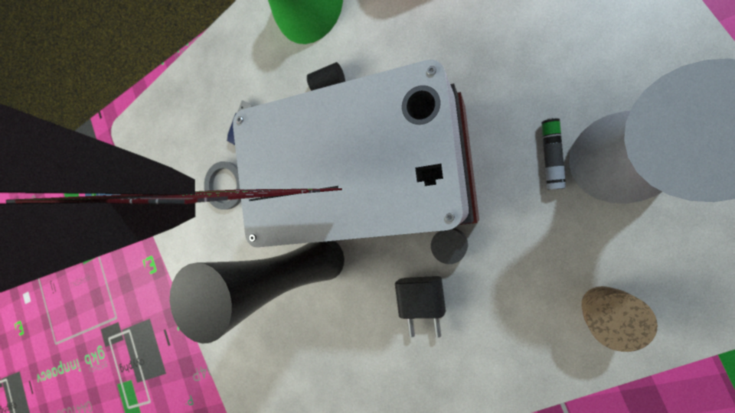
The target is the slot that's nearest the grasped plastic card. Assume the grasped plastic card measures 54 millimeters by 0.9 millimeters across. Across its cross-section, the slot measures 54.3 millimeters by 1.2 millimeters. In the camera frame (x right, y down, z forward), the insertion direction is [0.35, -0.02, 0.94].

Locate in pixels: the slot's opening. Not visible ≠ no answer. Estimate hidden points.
x=291, y=193
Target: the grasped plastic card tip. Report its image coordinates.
x=287, y=189
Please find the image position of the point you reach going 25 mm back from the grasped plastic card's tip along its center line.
x=254, y=191
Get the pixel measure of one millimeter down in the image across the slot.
1.9
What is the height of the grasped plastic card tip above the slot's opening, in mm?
16.7
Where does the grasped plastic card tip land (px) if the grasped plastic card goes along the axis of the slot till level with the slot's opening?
x=306, y=190
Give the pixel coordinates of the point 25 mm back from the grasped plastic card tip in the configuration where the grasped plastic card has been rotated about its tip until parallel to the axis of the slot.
x=251, y=188
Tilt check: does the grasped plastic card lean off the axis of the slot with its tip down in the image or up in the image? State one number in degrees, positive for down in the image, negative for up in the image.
-3
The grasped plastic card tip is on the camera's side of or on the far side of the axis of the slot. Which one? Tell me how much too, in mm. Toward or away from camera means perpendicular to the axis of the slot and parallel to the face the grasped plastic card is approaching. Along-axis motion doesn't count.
9.0 mm to the camera's side
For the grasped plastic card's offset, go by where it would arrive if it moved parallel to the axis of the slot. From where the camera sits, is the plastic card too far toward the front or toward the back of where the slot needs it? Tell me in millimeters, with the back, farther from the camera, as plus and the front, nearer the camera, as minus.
-9.0 mm
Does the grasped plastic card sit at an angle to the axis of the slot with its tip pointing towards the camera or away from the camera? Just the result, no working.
away
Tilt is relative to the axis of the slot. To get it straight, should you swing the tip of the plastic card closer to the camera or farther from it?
closer
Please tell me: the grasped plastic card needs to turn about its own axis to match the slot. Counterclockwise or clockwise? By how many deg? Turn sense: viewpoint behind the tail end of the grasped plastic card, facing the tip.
7° counterclockwise
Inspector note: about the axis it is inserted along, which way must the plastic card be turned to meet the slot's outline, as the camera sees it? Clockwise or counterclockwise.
counterclockwise
